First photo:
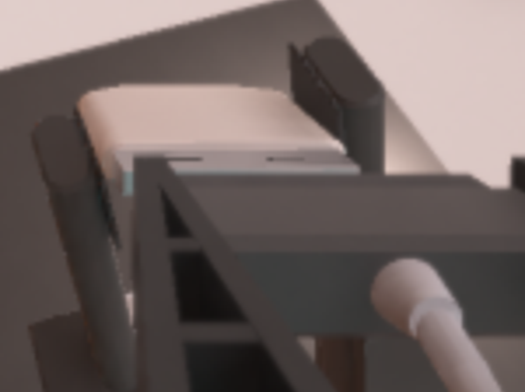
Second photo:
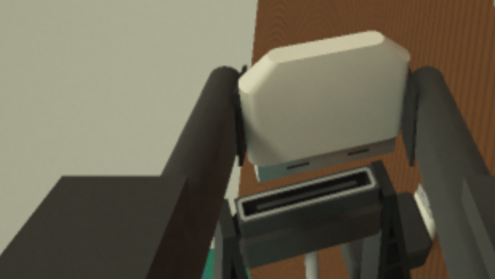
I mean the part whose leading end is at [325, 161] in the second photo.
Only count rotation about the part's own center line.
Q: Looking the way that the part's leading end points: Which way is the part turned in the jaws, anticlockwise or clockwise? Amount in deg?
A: 17 deg anticlockwise
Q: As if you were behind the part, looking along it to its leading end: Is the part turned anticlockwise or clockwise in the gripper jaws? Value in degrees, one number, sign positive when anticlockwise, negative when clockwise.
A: 17
